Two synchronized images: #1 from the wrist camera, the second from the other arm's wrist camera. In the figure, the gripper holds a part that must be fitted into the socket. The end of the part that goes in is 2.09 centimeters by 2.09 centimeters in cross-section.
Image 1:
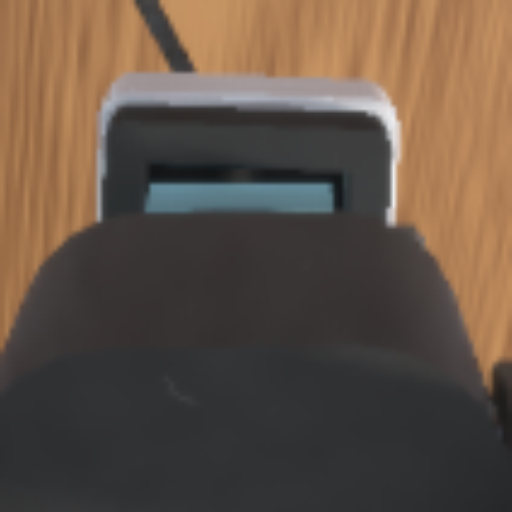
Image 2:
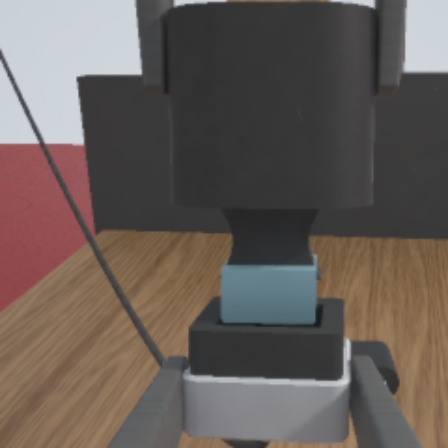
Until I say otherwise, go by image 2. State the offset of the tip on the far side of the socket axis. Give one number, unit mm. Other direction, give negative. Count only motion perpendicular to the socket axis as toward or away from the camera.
-0.2
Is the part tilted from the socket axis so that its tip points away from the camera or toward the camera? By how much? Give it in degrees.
0.0°
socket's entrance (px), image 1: (243, 265)
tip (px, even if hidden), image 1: (241, 267)
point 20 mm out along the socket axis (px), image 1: (242, 319)
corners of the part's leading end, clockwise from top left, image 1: (155, 186), (325, 185), (326, 347), (159, 349)
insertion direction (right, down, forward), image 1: [-0.01, -0.18, 0.98]
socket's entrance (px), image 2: (272, 312)
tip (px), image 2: (271, 312)
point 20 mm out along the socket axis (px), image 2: (272, 228)
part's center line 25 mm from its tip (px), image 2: (271, 206)
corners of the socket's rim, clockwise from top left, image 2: (231, 300), (324, 302), (320, 327), (214, 324)
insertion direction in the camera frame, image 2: [0.00, 0.99, 0.15]
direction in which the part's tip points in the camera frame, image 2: [0.00, 0.99, 0.15]
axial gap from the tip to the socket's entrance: 0.2 mm
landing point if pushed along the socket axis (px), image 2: (271, 313)
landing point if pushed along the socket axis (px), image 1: (241, 267)
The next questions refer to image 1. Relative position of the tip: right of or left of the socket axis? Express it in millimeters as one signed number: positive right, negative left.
-0.2
